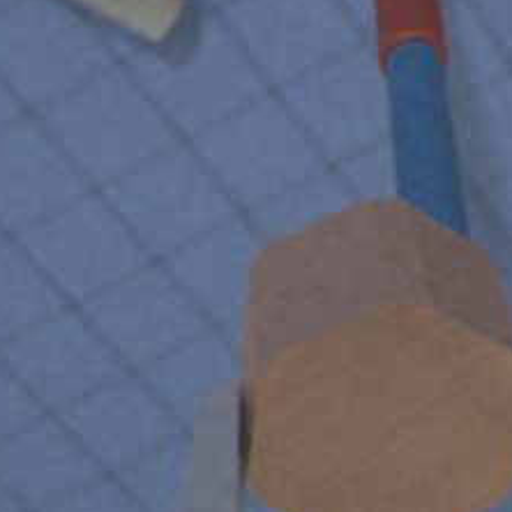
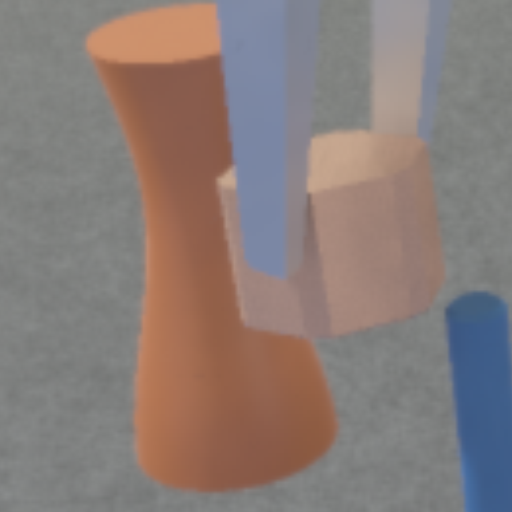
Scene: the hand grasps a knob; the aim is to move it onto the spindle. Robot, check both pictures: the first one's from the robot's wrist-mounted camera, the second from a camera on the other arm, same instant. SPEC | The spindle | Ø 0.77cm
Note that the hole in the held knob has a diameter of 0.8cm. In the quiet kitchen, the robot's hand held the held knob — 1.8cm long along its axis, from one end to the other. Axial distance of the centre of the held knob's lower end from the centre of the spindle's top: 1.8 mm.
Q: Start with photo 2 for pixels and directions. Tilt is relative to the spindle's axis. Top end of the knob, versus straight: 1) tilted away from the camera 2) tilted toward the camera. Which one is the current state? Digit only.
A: 1
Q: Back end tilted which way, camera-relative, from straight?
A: Away from the camera.
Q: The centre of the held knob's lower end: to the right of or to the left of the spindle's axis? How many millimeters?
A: 15.7 mm left
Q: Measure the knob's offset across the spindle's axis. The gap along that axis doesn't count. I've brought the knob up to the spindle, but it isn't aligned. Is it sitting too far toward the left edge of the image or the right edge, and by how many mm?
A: The left edge, 15.7 mm
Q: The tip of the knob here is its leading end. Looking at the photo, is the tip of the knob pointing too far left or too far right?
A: It's pointing too far right.
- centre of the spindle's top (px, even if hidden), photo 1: [456, 407]
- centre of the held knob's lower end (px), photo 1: [369, 315]
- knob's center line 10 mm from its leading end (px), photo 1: [381, 377]
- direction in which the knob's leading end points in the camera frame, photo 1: [-0.18, -0.42, 0.89]
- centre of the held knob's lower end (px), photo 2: [345, 301]
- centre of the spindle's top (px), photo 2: [475, 302]
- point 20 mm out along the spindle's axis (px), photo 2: [460, 152]
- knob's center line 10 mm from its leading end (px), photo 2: [333, 223]
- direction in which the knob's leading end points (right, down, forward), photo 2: [0.11, 0.95, 0.30]
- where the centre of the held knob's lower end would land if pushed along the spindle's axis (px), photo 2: [347, 313]
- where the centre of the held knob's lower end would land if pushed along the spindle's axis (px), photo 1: [368, 303]
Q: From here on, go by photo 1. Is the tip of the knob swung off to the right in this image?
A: No.
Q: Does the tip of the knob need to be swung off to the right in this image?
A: Yes.
